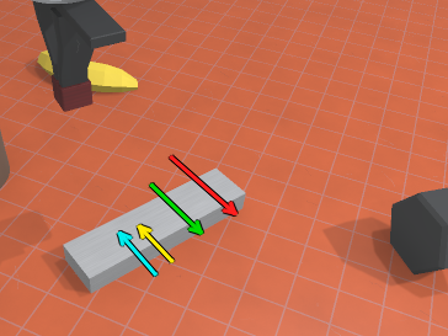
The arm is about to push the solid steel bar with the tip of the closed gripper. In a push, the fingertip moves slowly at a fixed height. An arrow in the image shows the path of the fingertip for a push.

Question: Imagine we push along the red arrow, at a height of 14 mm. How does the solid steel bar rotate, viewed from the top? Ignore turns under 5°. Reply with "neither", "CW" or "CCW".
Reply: CW
